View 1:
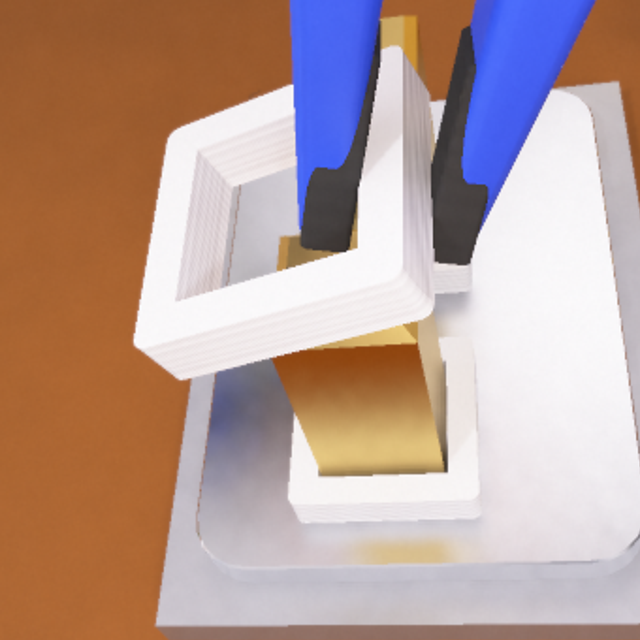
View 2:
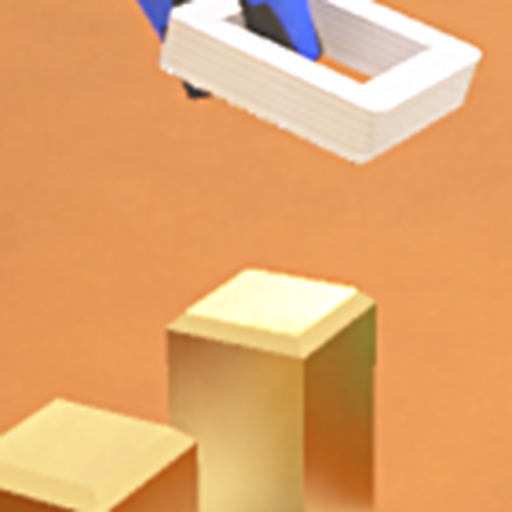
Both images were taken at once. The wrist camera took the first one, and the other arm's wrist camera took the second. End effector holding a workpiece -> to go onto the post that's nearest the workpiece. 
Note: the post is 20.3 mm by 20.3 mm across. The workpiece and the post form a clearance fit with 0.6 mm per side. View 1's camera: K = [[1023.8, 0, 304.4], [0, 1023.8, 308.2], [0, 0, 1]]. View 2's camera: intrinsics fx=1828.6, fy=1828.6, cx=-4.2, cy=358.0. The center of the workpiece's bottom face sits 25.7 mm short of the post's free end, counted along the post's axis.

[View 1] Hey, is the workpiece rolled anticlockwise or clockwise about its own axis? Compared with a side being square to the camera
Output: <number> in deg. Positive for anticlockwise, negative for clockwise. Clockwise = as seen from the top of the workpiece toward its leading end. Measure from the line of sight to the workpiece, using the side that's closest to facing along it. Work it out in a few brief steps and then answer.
Across its leading end, its midline runs from (190, 268) to (433, 193)
Square to the camera, that would run from (201, 326) to (409, 139)
So it's rolled about 34° clockwise
Answer: -34

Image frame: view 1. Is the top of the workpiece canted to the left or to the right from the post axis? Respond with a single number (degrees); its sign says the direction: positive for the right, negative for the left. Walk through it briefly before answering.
Leading end at (304, 233)
10 mm back along its center line: (256, 180)
If it were straight, that would be at (284, 172)
The difference has a component of 29.3 px to the left
At about 9.67 px/mm, that's 29.3 / 9.67 = 3.0 mm
Its top leans asin(3.0 / 10) = 17° that way, so its leading end points to the right
Answer: -17

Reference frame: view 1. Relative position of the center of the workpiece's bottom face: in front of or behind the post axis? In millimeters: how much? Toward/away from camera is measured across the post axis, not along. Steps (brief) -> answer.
View 1: leading end at (304, 233), post at (342, 278)
View 2: leading end at (312, 85), post at (271, 300)
Let g be the gap along the axis, d the offset away from view 1's camera, and s the offset to the right in view 1
s ≈ -2.9 mm
In view 1 it looks 5.9 mm out along the axis: 0.62 g + 0.78 d + 0.01 s = 5.9
In view 2 it looks 28.2 mm out along the axis: 0.92 g - 0.38 d + 0.09 s = 28.2
Solving: g = 25.7 mm, d = -12.8 mm
Answer: in front, 12.8 mm
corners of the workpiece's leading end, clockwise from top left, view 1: (204, 169), (430, 87), (436, 317), (174, 383)
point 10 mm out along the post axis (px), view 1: (329, 232)
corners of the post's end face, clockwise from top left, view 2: (186, 311), (248, 269), (356, 290), (296, 335)
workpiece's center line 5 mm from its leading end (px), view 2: (323, 51)
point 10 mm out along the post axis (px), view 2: (270, 230)
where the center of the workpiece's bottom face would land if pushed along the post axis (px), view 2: (312, 266)
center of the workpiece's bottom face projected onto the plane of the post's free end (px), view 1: (344, 357)

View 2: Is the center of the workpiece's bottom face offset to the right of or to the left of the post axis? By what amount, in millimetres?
right, 5.6 mm
